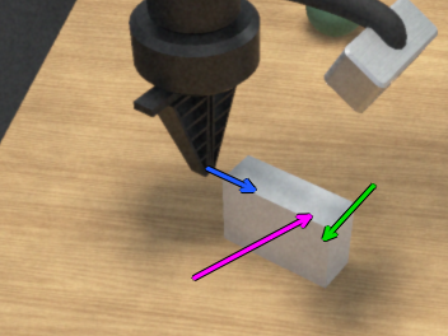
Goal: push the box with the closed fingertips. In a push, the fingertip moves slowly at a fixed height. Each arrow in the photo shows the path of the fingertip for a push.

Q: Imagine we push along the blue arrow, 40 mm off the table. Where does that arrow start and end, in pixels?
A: From [207, 168] to [253, 189]

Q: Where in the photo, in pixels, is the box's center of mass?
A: [286, 221]

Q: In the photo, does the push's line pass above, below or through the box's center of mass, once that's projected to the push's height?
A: Through it

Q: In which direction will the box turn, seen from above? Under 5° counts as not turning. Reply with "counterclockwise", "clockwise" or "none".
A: none
